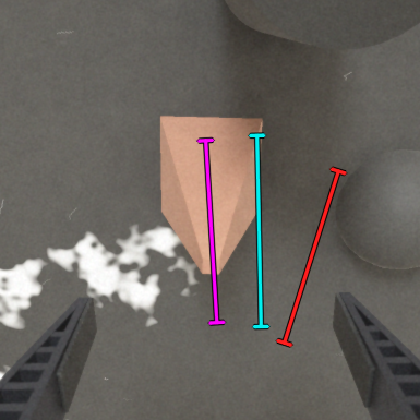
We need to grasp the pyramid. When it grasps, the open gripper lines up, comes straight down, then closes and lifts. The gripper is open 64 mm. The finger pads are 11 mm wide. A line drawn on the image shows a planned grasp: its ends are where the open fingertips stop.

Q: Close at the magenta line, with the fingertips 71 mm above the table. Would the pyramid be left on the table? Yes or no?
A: No
